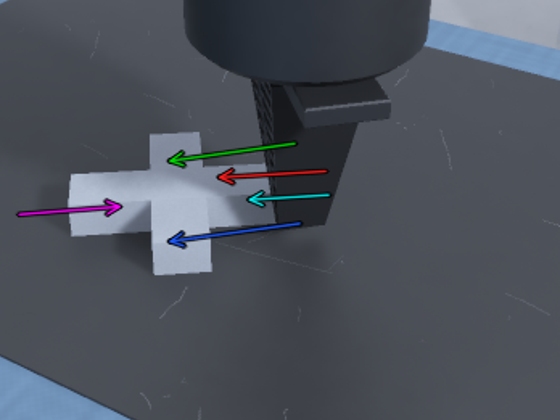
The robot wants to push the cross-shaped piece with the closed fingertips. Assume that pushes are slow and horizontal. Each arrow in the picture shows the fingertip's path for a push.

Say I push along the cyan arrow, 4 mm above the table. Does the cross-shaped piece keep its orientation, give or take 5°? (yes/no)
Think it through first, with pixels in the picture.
The push goes from [329, 195] to [249, 199].
In the picture, it goes mostly left.
The center of mass is at [178, 198]. Projected to the push's height, it's at [178, 204].
The push's line passes through the center of mass.
Pushing left, through the center of mass, slides it with almost no turn.
Answer: yes
